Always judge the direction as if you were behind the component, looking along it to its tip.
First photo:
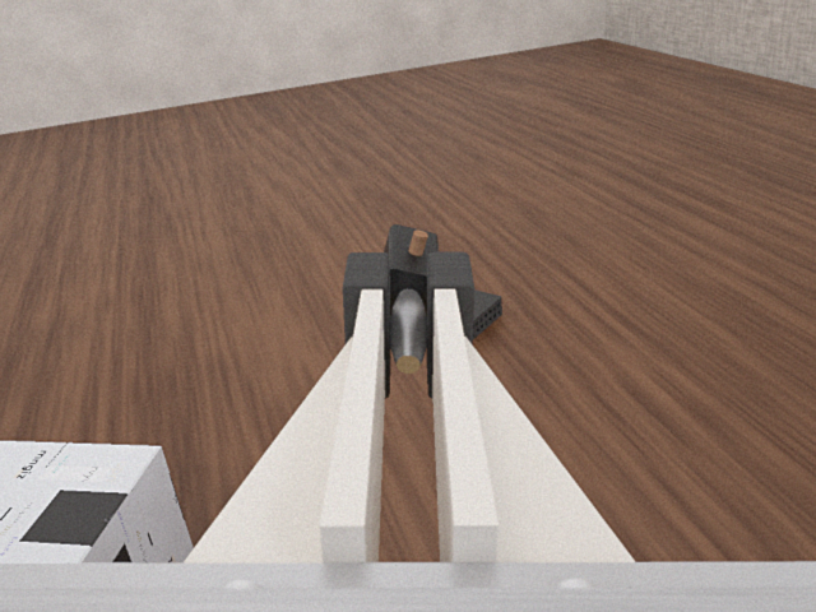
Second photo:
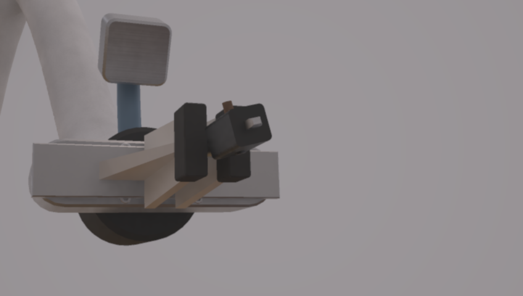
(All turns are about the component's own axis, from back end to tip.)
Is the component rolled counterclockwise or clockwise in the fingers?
Clockwise
